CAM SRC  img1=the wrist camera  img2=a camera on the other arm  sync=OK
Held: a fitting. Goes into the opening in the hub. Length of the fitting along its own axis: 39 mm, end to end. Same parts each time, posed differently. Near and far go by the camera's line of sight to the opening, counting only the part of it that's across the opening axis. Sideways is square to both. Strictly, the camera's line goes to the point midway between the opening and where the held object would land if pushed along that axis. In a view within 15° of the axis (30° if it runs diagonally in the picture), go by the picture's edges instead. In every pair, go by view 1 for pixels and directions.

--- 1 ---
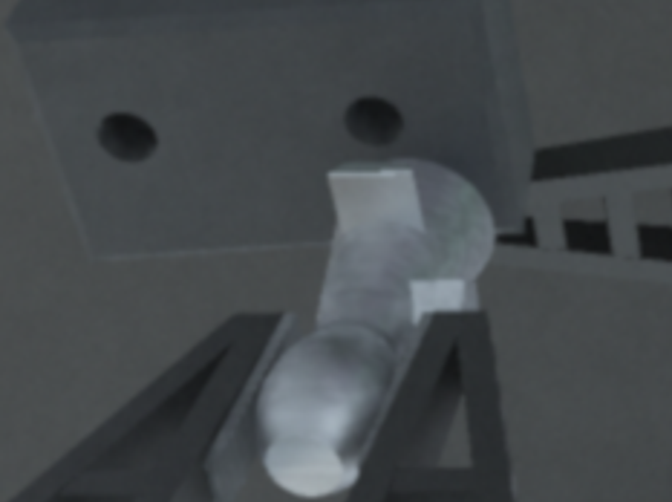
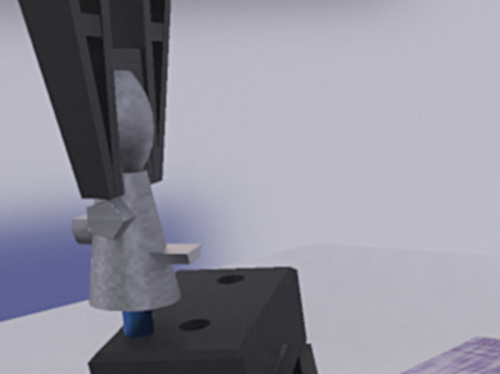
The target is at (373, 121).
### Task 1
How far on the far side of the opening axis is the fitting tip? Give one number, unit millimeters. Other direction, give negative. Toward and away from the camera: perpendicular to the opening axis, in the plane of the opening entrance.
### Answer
6

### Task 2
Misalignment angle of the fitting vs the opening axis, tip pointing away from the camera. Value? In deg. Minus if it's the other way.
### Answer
1
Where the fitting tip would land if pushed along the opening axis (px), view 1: (433, 191)

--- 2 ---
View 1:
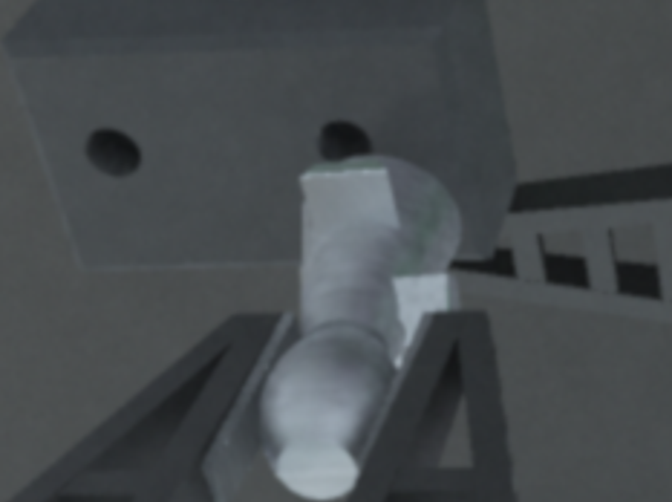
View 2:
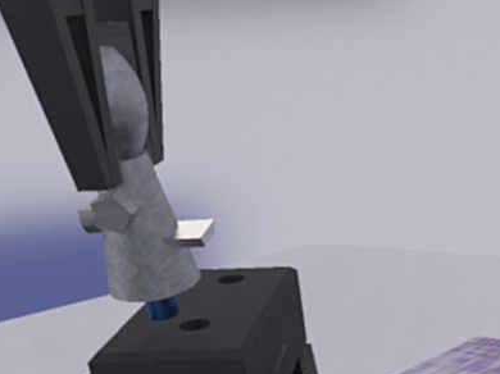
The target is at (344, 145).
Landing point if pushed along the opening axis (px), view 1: (400, 168)

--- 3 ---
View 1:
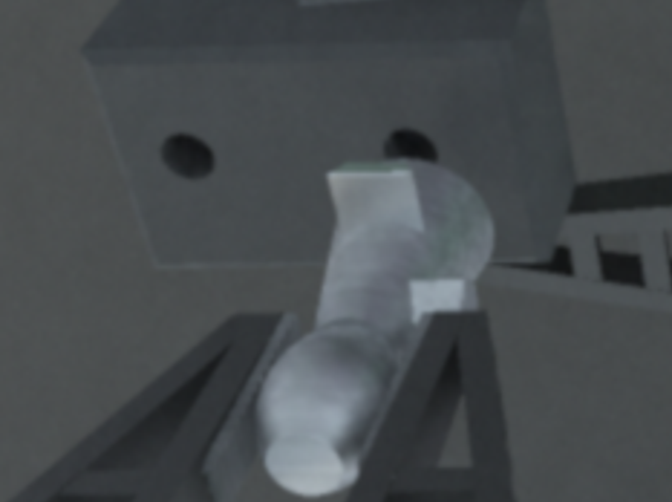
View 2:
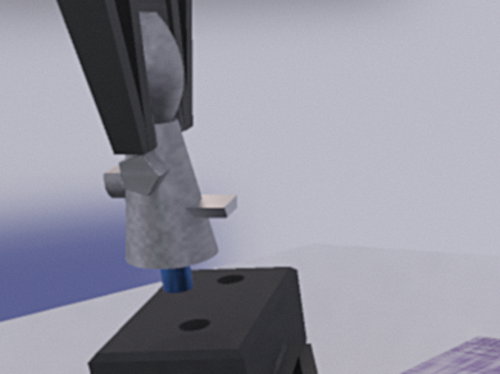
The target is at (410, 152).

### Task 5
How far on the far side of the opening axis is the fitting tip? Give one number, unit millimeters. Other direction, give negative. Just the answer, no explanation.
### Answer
-2

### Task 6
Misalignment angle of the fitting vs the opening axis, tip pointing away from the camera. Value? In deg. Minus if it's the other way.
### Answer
2
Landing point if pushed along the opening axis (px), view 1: (451, 150)

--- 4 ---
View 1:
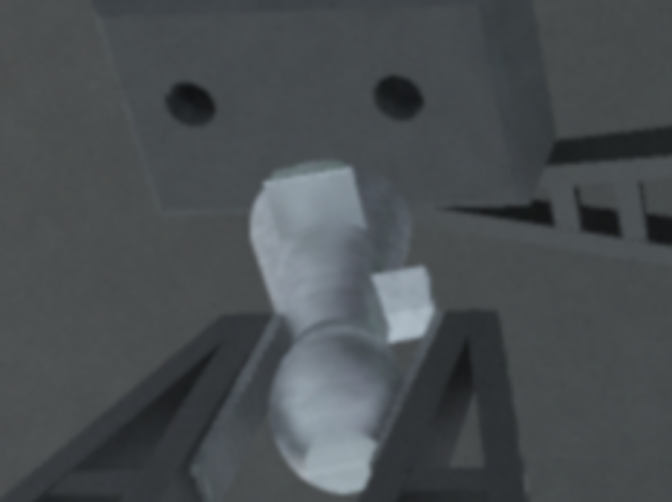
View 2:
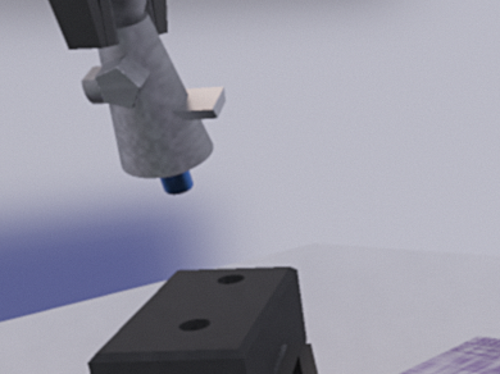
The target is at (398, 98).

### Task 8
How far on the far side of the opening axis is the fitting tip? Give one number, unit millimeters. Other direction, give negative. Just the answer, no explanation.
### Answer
-1
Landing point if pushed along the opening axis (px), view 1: (393, 82)

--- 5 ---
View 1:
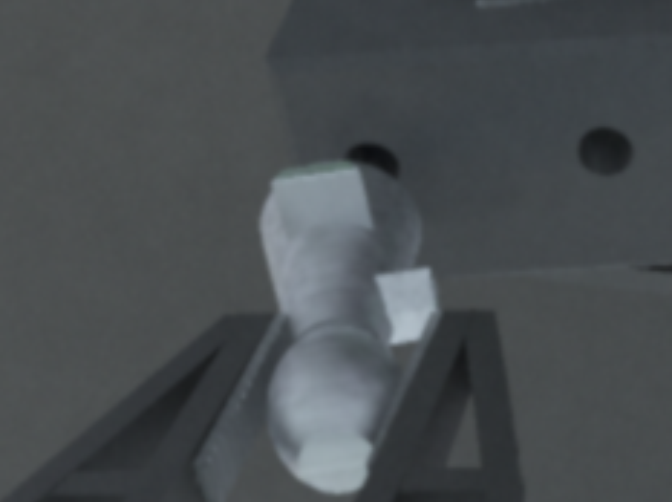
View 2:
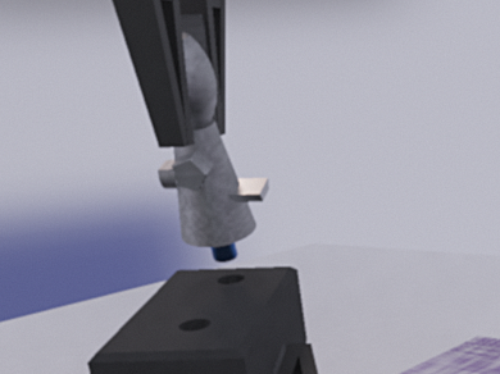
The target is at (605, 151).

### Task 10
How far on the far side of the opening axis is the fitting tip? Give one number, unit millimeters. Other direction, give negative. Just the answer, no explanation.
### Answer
9

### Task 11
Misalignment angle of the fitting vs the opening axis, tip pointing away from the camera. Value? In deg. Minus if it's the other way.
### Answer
3
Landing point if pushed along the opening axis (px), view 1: (349, 177)
